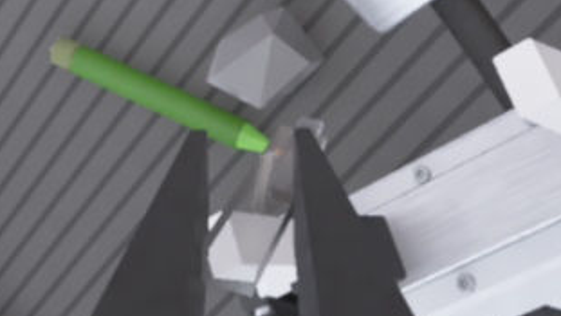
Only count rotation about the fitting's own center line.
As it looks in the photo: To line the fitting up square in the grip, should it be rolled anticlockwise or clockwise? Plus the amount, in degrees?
anticlockwise, 10.4°

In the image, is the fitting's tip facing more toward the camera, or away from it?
away
